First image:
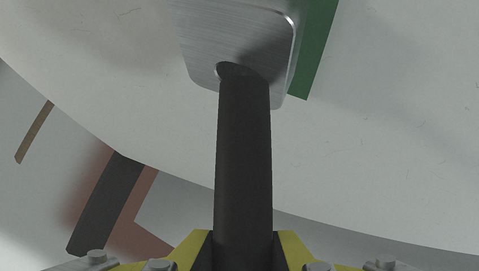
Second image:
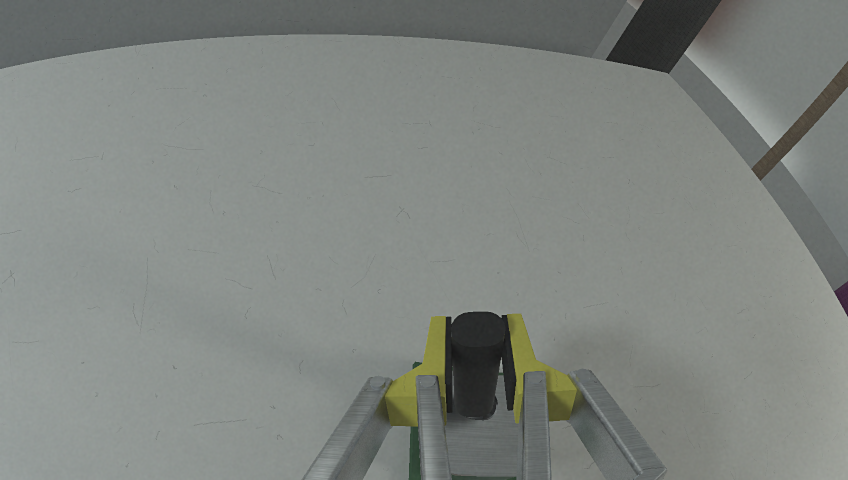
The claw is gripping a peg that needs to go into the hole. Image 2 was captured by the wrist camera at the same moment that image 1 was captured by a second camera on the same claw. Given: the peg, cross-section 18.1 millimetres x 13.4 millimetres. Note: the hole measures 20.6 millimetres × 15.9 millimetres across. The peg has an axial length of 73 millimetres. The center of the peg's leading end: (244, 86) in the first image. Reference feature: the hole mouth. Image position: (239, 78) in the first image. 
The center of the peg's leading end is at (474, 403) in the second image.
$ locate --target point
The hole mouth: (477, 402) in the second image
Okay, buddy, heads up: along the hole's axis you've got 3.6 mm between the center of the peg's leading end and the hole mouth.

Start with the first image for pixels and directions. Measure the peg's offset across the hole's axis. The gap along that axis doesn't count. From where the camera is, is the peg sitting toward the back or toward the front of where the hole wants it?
front

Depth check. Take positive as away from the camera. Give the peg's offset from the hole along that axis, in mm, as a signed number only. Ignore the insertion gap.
-2.7

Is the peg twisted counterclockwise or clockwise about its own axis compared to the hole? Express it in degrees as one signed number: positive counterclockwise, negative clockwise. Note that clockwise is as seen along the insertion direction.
-0.4

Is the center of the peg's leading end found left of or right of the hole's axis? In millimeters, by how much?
right, 2.7 mm

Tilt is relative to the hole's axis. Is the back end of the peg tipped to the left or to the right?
right
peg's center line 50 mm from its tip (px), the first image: (242, 230)
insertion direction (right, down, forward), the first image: [0.40, -0.84, 0.37]
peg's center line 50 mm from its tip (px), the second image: (476, 358)
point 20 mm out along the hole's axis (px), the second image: (495, 390)
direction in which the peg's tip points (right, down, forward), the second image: [0.08, 0.65, 0.76]
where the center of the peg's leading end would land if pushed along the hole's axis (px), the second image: (470, 405)
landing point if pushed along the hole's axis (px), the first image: (248, 78)

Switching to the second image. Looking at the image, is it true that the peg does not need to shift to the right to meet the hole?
No

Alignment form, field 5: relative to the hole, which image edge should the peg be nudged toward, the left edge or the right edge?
Right edge
